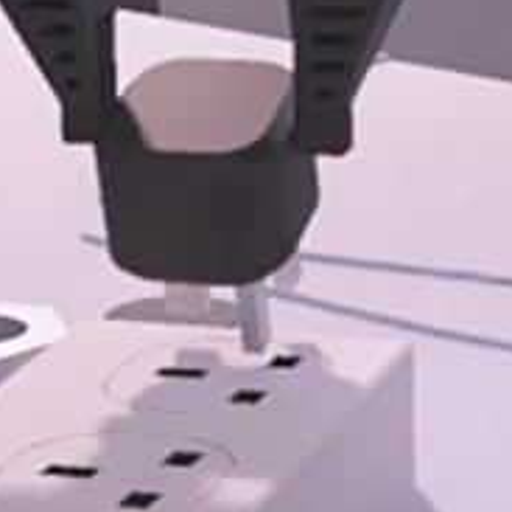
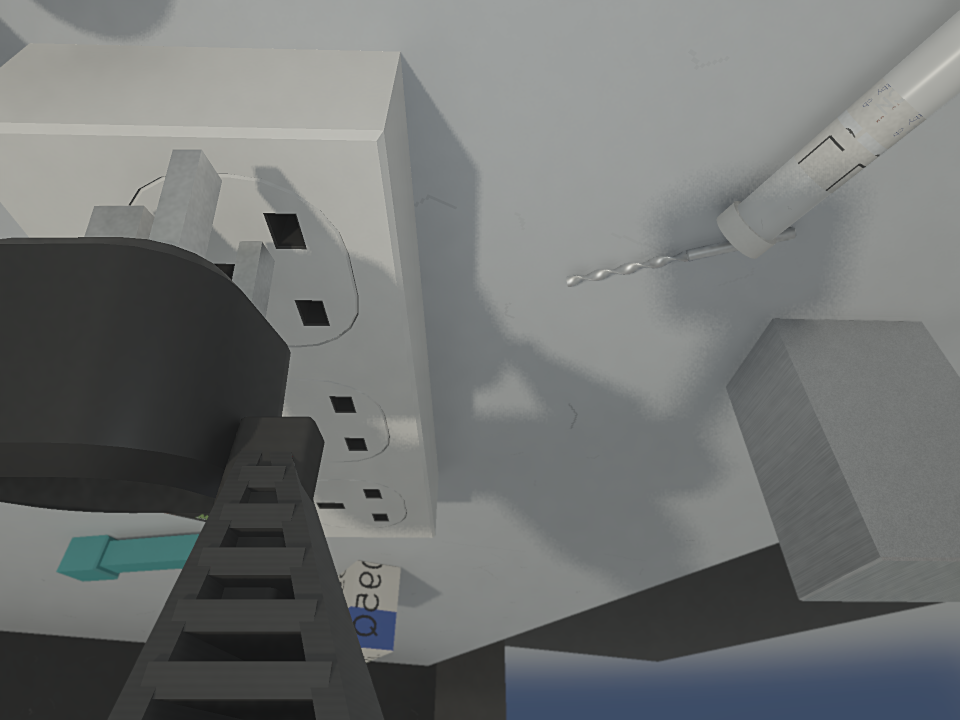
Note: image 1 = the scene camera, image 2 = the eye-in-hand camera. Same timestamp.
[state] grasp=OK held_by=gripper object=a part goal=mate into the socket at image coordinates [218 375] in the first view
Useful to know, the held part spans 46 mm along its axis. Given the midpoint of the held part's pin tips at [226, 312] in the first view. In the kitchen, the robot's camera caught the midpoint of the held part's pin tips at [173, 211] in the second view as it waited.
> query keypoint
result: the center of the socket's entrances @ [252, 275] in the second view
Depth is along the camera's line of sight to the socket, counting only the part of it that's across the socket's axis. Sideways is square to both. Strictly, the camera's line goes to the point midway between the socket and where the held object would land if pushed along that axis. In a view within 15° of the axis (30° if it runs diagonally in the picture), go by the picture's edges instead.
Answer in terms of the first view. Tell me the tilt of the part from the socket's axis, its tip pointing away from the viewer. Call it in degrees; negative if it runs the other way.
15.3
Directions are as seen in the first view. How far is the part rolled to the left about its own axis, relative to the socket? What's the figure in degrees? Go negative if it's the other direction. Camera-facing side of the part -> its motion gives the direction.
-1.2
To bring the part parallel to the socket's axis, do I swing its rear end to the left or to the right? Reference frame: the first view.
Right
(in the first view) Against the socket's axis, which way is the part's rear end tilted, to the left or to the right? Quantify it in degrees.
4.7° left
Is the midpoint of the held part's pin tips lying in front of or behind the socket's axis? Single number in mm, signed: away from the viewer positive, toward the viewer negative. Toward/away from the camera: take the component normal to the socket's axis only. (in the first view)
20
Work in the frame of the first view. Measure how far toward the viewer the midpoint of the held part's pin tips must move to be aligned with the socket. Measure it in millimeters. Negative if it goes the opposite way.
20
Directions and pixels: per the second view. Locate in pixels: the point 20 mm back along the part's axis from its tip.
[145, 321]
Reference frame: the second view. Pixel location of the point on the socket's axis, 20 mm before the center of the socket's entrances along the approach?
[222, 353]
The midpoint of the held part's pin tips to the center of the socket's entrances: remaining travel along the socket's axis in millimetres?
6 mm
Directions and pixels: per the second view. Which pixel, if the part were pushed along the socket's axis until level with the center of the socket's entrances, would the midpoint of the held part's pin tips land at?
[186, 188]
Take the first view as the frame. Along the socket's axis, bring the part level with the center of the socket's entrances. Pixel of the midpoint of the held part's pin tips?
[227, 343]
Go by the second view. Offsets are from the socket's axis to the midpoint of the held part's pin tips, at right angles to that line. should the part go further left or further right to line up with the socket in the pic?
further right
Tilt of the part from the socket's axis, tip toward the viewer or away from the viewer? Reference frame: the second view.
Toward
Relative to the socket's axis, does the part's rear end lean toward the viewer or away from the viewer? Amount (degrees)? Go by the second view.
12.8° away
